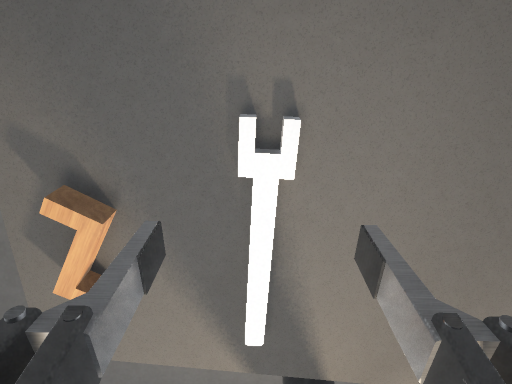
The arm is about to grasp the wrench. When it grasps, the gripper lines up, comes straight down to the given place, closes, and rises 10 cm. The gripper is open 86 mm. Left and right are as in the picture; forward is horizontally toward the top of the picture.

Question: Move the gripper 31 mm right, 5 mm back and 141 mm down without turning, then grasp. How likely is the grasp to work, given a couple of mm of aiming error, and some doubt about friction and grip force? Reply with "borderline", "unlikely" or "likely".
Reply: unlikely

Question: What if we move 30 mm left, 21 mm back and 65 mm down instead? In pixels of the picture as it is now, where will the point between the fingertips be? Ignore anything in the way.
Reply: [215, 210]

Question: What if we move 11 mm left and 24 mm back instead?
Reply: [237, 281]

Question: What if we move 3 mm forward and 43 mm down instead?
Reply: [260, 193]

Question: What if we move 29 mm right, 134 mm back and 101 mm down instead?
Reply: [288, 295]

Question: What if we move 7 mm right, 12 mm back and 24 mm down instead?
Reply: [273, 233]

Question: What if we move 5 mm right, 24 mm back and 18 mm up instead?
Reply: [272, 313]

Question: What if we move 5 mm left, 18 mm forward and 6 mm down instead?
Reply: [249, 198]

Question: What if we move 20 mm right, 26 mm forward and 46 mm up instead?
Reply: [337, 260]
